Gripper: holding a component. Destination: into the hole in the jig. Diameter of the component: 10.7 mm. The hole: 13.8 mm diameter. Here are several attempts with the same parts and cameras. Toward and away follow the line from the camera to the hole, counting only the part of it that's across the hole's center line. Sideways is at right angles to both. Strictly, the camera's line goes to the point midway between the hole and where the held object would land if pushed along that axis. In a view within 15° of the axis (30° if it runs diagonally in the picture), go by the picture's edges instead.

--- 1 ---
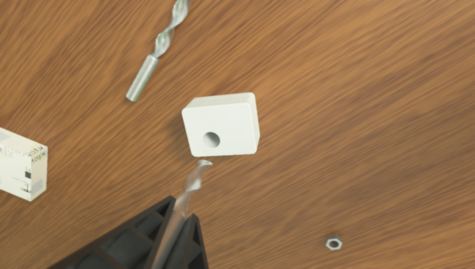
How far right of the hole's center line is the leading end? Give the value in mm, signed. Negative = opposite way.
+3.8
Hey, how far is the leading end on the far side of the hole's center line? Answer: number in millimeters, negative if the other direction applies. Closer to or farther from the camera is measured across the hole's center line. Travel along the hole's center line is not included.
+0.8
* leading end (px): (204,163)

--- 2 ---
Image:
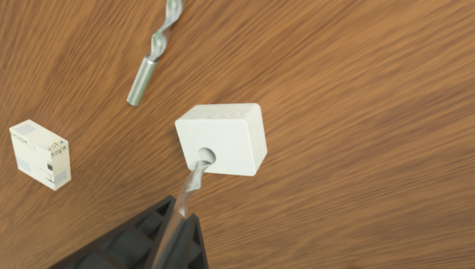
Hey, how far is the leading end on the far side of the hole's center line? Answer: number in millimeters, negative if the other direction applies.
+3.2
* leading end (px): (204,163)

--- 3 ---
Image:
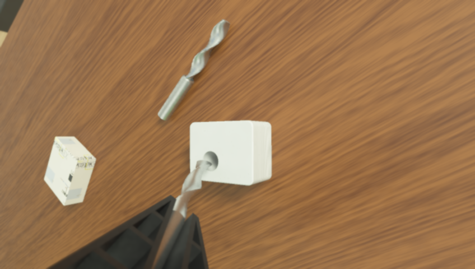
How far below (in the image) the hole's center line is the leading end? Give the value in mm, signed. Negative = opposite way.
+0.9
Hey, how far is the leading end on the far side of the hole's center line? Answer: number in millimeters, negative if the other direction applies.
+1.6
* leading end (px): (204,163)
